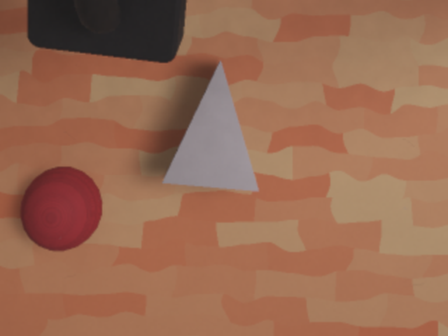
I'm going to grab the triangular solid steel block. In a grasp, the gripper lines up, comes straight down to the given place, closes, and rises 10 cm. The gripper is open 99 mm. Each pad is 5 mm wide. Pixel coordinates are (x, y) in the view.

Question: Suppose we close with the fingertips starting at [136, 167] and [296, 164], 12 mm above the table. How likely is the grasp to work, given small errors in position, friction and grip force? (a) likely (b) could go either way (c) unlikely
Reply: b
